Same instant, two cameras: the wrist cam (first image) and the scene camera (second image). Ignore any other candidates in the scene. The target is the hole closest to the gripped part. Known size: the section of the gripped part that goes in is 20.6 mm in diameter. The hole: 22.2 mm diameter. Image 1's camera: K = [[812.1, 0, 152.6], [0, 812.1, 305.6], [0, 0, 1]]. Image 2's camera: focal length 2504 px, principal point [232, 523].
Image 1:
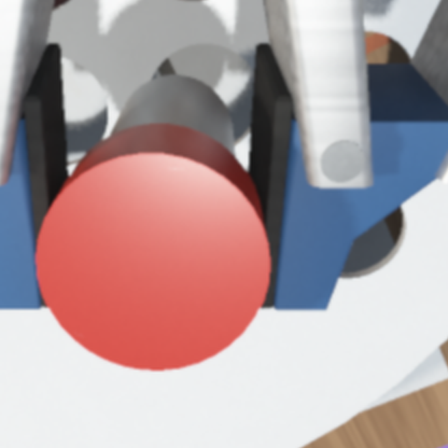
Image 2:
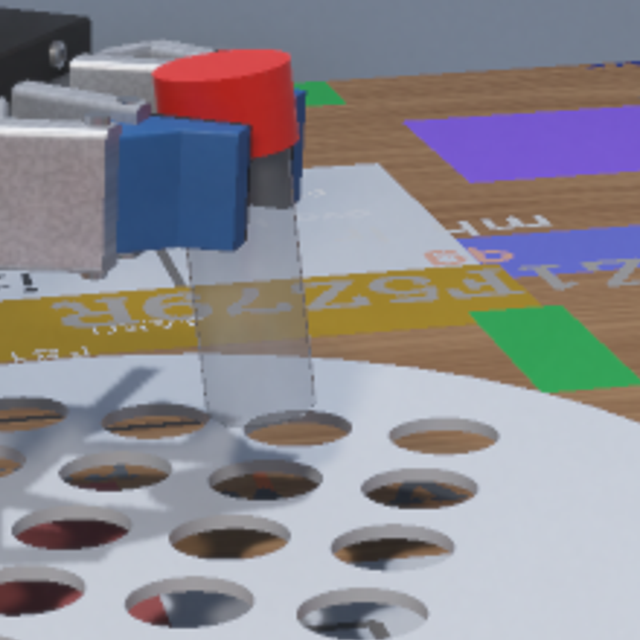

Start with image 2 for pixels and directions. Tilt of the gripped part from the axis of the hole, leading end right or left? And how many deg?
5° right
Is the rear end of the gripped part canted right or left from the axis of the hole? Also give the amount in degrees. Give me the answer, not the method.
5° left
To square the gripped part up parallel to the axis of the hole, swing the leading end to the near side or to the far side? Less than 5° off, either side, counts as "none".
none
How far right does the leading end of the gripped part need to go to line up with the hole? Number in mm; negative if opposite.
0.4
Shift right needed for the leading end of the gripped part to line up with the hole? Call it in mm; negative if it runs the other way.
0.4
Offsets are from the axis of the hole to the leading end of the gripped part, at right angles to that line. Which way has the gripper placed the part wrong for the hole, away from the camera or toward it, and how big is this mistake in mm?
Toward the camera, 5.6 mm.
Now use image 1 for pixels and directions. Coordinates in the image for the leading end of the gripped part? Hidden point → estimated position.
[174, 133]
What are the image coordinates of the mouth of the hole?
[203, 102]
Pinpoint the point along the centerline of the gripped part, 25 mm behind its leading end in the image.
[168, 169]
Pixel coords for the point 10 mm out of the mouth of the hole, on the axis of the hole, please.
[204, 116]
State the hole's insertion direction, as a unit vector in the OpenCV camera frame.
[0.03, -0.49, 0.87]
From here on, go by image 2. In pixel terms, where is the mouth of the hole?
[265, 479]
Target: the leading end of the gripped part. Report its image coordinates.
[261, 410]
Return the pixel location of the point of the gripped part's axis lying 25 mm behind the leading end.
[246, 282]
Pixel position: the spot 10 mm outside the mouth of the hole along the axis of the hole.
[264, 430]
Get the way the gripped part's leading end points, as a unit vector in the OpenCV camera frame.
[0.12, 0.92, 0.37]
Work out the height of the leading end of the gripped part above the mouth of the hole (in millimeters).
15.8
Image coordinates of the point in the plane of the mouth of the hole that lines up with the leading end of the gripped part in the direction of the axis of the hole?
[263, 490]
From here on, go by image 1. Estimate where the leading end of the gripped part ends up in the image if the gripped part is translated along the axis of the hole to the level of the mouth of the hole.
[175, 108]
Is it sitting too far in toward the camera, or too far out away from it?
Too far out away from it
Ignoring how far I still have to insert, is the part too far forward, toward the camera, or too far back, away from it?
It's too far back.
